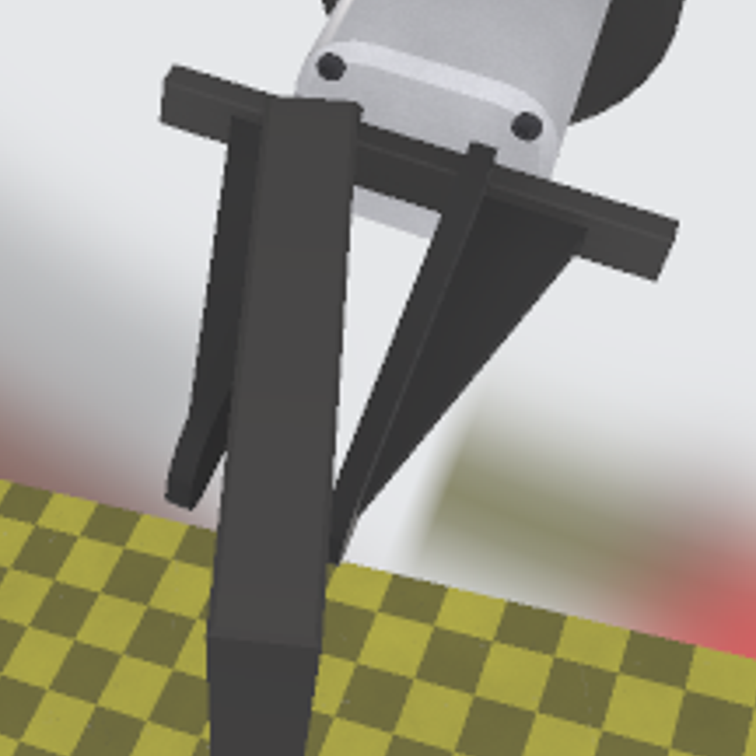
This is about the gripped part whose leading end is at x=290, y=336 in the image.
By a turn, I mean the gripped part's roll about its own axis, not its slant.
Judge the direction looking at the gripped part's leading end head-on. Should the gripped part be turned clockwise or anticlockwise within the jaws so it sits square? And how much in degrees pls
Clockwise, 15 degrees

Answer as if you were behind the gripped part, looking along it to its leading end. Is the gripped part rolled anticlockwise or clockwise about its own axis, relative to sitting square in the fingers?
Clockwise
